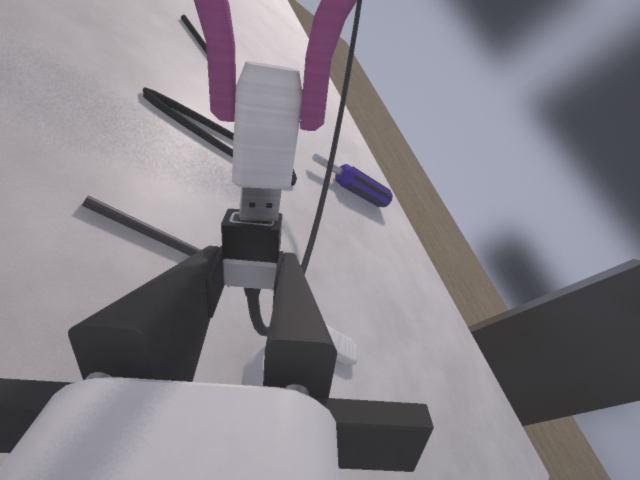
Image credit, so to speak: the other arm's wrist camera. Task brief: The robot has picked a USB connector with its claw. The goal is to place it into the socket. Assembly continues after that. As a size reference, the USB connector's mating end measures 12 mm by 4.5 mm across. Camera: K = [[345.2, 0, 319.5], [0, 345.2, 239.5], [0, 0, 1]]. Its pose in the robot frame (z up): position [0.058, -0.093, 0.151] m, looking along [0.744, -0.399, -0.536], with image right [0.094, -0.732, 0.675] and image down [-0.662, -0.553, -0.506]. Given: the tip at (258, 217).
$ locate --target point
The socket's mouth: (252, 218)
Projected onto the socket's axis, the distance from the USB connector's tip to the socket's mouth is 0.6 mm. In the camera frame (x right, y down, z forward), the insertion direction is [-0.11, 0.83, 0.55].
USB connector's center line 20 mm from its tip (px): (264, 158)
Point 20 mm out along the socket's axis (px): (253, 159)
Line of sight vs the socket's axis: 59°
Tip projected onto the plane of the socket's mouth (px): (258, 219)
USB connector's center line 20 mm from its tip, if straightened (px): (259, 158)
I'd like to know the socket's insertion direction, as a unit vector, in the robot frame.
[-0.15, -0.59, -0.79]
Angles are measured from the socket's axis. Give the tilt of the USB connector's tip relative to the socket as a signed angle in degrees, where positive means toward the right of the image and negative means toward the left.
-4°
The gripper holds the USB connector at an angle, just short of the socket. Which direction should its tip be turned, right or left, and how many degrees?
Right, 4 degrees
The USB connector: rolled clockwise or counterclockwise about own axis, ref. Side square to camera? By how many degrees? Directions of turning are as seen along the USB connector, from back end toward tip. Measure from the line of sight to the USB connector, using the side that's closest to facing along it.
10° counterclockwise
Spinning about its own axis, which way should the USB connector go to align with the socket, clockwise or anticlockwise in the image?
It should go clockwise.
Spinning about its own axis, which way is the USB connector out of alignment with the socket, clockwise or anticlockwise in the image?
It's out anticlockwise.
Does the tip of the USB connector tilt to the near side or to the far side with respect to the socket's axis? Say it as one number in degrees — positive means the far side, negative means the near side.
-1
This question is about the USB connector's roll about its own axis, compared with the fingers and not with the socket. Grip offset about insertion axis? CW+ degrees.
-15°
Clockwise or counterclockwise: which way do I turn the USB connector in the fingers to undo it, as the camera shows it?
clockwise
